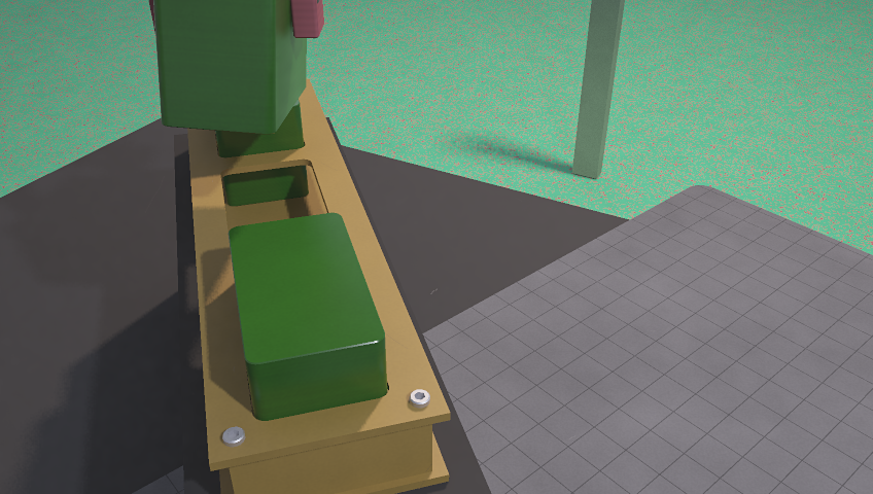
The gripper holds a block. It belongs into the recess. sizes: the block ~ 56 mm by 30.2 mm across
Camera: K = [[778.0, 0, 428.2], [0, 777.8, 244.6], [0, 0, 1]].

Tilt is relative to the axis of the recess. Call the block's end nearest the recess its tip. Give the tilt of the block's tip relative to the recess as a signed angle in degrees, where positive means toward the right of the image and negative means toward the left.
-7°
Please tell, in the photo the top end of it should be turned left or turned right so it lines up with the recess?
left
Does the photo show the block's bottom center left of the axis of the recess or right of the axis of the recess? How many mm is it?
left, 6.0 mm
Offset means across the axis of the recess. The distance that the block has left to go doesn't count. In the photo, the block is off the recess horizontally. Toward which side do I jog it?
The right side
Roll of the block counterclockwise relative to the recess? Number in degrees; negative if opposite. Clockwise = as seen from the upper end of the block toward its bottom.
-17
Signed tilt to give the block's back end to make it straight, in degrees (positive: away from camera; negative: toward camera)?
-7°
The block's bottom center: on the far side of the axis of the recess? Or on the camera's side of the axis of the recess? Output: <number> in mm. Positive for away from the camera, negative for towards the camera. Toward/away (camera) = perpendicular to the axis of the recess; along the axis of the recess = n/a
1.5
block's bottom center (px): (241, 103)
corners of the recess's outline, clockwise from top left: (219, 169), (310, 158), (339, 243), (231, 260)
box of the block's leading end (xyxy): [158, 78, 307, 135]
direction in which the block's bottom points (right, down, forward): [-0.08, 0.91, 0.42]
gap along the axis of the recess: 34.0 mm
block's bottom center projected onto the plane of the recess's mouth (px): (255, 203)
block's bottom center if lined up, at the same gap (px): (262, 103)
